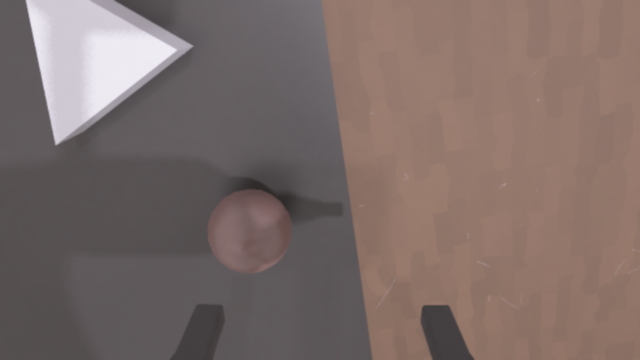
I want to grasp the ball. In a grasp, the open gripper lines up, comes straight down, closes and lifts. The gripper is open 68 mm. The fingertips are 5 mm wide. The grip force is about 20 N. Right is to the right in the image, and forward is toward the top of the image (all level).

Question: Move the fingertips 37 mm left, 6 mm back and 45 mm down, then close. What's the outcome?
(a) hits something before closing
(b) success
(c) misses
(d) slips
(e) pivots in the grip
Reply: d

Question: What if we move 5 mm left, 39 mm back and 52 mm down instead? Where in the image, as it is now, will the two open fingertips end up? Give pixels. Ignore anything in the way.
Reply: (246, 300) and (379, 300)

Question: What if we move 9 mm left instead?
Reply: (199, 312) and (395, 313)
